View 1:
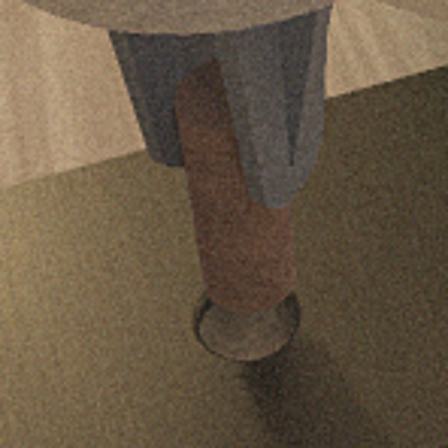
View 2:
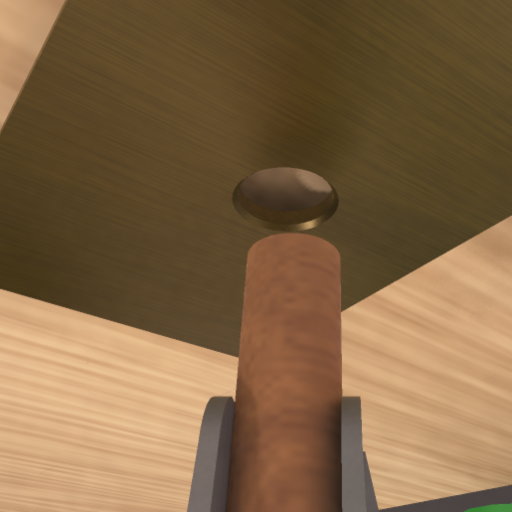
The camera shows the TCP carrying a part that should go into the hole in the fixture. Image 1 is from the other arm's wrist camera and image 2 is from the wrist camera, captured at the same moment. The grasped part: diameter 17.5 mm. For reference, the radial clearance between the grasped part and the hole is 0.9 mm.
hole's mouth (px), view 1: (246, 315)
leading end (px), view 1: (249, 275)
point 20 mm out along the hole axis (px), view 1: (238, 249)
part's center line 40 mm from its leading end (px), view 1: (230, 122)
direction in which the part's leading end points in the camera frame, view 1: [0.07, 0.74, 0.67]
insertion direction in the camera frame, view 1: [0.07, 0.73, 0.68]
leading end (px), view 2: (293, 258)
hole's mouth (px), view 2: (285, 201)
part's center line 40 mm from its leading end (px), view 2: (285, 483)
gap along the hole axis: 14 mm
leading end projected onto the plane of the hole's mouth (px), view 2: (295, 201)
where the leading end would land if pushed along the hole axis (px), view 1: (254, 319)

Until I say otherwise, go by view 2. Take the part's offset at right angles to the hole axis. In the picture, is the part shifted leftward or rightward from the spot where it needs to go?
It's shifted rightward.

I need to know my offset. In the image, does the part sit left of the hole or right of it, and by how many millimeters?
Right of it, 2 mm

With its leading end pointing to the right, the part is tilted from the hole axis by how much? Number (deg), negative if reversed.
0.5

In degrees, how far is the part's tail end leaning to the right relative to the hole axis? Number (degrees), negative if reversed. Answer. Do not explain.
-0.5

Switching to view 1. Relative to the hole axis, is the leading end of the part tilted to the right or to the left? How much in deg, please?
right, 0.3°

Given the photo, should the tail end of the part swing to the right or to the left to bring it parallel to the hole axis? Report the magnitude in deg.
right, 0.3°
